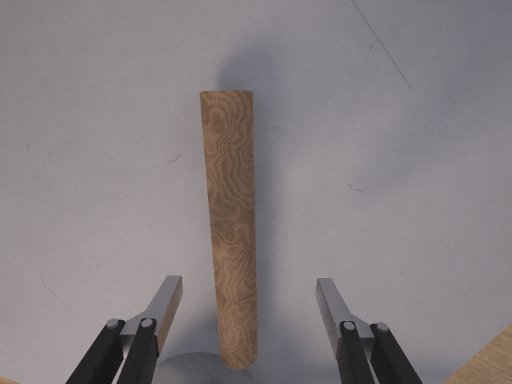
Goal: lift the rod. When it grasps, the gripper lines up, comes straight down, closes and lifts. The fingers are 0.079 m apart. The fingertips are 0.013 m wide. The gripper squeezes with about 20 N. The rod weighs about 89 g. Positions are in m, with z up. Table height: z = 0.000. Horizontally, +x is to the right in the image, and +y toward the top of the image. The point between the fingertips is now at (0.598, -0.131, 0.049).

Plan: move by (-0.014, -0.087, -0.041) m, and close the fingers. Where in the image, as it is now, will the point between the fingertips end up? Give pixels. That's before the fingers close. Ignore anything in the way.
(234, 339)

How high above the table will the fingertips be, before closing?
0.008 m

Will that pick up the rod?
Yes

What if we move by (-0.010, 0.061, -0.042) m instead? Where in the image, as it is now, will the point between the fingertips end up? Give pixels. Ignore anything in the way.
(235, 168)
